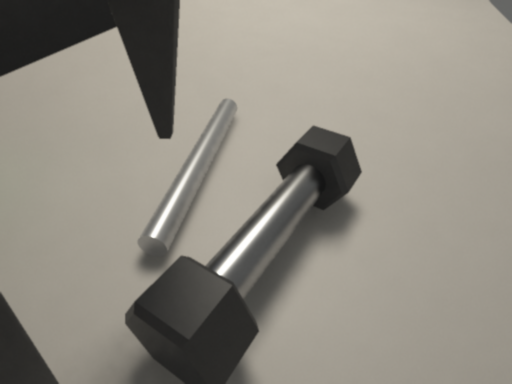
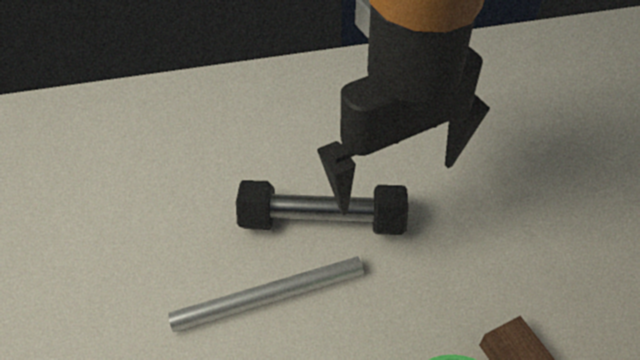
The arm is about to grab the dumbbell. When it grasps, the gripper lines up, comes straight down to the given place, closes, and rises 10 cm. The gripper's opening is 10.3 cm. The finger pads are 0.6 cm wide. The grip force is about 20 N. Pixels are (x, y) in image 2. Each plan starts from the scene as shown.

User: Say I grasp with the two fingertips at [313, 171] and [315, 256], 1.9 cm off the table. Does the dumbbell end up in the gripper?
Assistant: Yes

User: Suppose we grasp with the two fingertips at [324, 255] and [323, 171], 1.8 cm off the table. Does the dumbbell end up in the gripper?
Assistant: Yes.

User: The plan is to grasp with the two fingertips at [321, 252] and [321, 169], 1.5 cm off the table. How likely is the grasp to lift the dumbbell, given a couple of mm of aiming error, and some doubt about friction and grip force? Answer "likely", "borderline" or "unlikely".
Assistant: likely

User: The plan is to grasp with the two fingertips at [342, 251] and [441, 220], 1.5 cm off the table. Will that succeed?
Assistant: No

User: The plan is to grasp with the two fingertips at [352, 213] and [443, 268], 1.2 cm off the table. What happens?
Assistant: A finger hits the dumbbell on the way in.

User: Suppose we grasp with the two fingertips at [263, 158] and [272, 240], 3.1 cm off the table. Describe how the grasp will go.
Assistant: It slips out of the fingers as they lift.

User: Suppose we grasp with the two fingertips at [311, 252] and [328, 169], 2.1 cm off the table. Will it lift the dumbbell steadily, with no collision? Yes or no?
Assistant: Yes

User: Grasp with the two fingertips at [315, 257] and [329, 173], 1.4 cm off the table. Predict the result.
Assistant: It's held firmly, and lifts cleanly.
